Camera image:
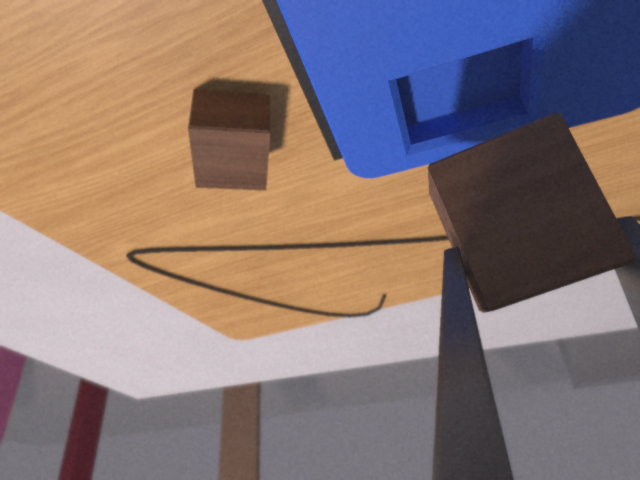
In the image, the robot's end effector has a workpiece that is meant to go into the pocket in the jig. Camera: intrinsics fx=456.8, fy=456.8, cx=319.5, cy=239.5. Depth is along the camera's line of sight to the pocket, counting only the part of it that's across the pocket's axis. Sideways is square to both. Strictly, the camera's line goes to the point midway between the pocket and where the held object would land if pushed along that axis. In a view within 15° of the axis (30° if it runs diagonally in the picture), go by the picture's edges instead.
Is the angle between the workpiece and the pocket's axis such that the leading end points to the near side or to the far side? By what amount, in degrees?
22.8 deg to the near side
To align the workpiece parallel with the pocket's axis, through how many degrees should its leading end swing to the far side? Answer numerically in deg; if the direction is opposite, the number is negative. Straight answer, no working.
22.8
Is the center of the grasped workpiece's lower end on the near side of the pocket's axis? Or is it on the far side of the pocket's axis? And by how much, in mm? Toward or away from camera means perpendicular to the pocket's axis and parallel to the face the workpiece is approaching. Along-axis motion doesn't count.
2.8 mm to the far side
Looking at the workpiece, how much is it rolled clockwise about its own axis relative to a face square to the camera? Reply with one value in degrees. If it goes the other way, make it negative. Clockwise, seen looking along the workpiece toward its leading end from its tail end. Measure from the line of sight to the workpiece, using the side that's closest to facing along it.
13.0
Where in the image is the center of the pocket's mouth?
(467, 102)
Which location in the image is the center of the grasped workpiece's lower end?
(485, 154)
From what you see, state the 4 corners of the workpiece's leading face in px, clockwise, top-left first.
(429, 163), (554, 112), (534, 146), (430, 188)
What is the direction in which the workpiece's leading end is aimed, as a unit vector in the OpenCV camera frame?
[-0.32, -0.92, 0.25]
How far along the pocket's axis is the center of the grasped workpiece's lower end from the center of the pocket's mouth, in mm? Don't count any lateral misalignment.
17.0 mm
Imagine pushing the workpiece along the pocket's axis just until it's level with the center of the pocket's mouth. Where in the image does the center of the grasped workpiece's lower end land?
(469, 109)
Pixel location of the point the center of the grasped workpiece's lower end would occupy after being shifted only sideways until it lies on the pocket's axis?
(483, 148)
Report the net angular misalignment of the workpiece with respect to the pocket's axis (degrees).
23.3
